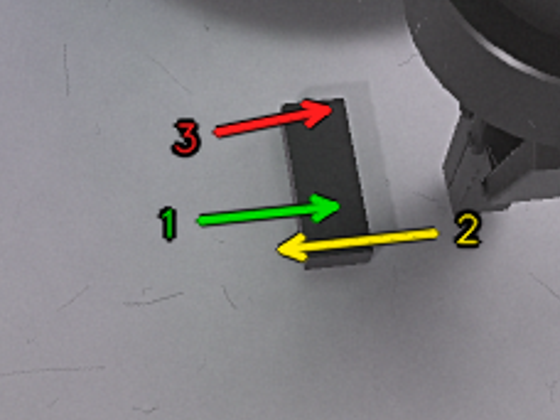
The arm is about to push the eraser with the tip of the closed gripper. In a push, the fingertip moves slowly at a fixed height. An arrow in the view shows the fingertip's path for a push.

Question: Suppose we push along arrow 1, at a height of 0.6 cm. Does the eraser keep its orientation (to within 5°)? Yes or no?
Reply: No
